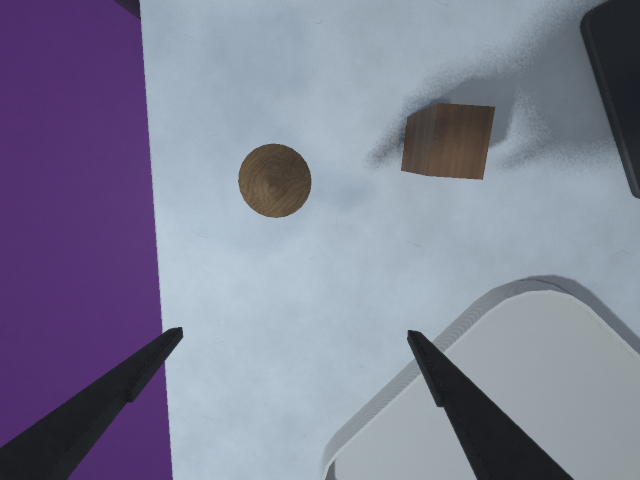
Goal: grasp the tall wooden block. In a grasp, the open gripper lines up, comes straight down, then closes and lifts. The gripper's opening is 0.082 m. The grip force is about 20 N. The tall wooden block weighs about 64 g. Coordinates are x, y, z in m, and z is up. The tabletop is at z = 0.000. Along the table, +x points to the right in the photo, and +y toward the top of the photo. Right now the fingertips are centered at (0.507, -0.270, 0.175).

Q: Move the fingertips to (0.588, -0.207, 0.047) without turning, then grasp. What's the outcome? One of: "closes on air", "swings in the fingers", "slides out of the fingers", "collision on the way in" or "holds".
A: holds

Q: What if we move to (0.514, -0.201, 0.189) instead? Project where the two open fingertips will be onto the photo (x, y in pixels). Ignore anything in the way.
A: (166, 135) and (458, 137)

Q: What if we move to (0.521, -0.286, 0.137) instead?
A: (246, 325) and (416, 327)
